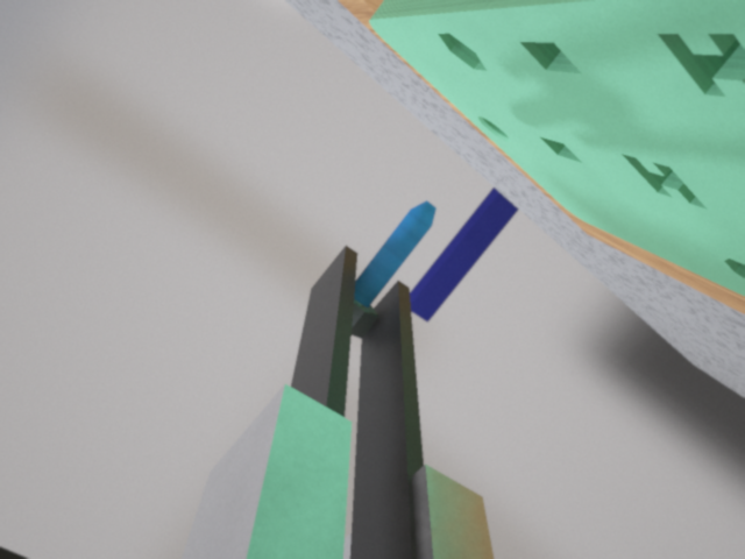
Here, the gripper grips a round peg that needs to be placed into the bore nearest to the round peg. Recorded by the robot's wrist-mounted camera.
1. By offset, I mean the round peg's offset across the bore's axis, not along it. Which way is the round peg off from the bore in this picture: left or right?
left
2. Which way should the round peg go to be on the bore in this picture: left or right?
right
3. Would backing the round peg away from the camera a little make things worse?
No
